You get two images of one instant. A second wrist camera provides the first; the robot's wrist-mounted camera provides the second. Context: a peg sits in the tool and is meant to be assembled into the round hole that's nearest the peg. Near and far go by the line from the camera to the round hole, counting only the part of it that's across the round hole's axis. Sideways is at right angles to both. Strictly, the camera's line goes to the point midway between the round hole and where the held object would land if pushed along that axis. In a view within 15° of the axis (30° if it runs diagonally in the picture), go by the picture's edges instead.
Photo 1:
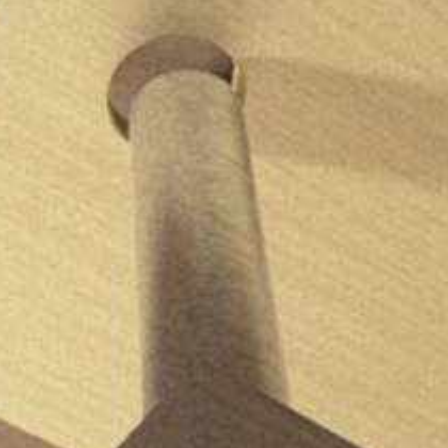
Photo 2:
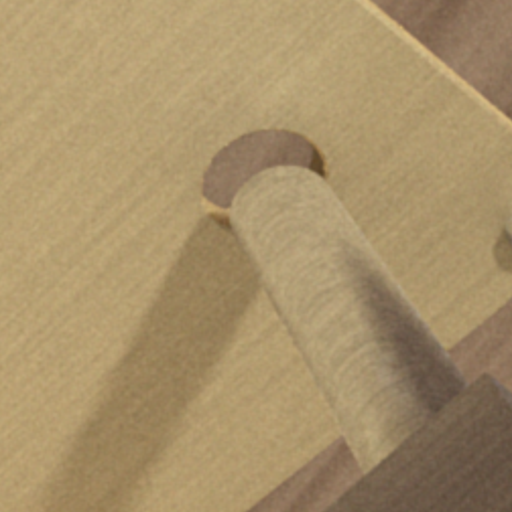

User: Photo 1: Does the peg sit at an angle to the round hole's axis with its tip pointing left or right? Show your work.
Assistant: Tip at (186, 119)
30 mm back along its center line: (212, 362)
If it were straight, that would be at (258, 346)
The difference has a component of 48.8 px left
At about 14.96 px/mm, that's 48.8 / 14.96 = 3.3 mm
Its rear end leans asin(3.3 / 30) = 6° that way, so its tip points right
So: right

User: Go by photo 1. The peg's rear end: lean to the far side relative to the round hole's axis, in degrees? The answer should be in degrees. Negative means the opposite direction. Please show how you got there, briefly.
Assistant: Tip at (186, 119)
30 mm back along its center line: (212, 362)
If it were straight, that would be at (258, 346)
The difference has a component of 2.9 px to the far side
At about 11.91 px/mm, that's 2.9 / 11.91 = 0.2 mm
Its rear end leans asin(0.2 / 30) = 0° that way
So: 0

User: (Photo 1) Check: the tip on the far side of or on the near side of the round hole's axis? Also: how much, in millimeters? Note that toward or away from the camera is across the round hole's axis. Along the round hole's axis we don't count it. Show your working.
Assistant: Photo 1: tip at (186, 119), round hole at (176, 96)
Photo 2: tip at (282, 212), round hole at (264, 184)
Let g be the gap along the axis, d the offset away from photo 1's camera, and s the offset to the right in photo 1
s ≈ 0.2 mm
In photo 1 it looks 2.1 mm out along the axis: 0.51 g + 0.86 d = 2.1
In photo 2 it looks 3.0 mm out along the axis: 0.61 g - 0.26 d + 0.75 s = 3.0
Solving: g = 4.6 mm, d = -0.3 mm
So: 0.3 mm to the near side

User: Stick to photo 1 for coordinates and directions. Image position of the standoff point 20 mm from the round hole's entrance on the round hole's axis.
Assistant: (217, 226)

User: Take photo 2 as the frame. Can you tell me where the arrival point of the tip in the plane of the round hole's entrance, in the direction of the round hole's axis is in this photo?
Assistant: (266, 185)

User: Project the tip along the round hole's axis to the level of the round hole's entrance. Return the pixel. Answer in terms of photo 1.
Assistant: (177, 93)
